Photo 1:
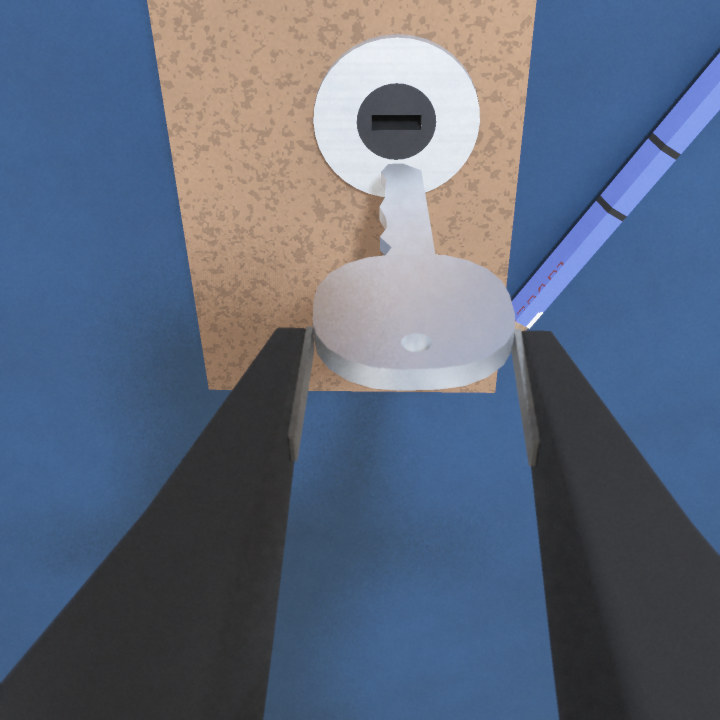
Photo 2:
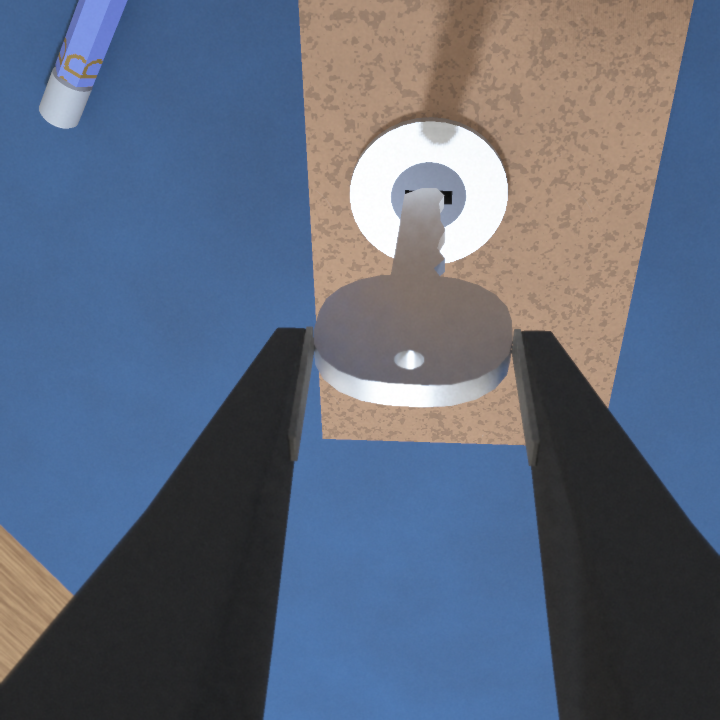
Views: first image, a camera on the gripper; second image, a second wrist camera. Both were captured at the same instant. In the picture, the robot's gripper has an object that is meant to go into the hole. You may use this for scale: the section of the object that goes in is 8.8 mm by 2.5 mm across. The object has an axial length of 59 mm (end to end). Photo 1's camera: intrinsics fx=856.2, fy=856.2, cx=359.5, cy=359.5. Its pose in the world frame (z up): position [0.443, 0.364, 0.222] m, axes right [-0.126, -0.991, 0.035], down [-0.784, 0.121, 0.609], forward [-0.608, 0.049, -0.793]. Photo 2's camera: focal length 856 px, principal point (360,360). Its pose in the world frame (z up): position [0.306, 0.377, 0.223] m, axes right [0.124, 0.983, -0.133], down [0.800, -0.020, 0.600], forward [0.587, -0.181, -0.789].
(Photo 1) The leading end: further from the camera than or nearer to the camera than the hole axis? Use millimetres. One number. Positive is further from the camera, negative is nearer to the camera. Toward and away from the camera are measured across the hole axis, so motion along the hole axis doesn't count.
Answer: 5.2

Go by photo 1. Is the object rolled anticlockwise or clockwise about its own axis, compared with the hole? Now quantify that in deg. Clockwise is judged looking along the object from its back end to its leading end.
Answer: 0 deg

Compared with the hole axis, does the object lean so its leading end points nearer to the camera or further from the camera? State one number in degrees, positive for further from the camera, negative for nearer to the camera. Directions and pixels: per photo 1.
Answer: -1

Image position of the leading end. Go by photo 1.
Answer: (395,170)

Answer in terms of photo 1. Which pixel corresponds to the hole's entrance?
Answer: (396,122)

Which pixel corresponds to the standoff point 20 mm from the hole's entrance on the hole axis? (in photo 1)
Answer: (396,169)

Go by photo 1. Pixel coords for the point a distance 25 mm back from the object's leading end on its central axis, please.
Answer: (403,240)

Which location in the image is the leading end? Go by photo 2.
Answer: (429,194)

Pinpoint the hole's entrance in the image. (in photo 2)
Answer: (428,197)

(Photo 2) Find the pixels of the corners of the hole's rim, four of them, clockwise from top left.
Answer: (404,190), (452,190), (451,204), (404,203)

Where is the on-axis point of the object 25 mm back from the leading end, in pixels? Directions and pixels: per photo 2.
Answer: (421,262)

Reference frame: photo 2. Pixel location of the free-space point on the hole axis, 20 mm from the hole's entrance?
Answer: (428,248)

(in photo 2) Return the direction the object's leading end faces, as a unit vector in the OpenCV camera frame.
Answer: [0.12, -0.59, 0.80]

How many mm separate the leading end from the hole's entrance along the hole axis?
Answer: 9.2 mm

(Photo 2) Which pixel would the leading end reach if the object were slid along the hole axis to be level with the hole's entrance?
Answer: (429,172)

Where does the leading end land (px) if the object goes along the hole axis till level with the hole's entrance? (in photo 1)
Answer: (395,148)

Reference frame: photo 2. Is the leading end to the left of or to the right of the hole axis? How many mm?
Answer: Right, 0.2 mm
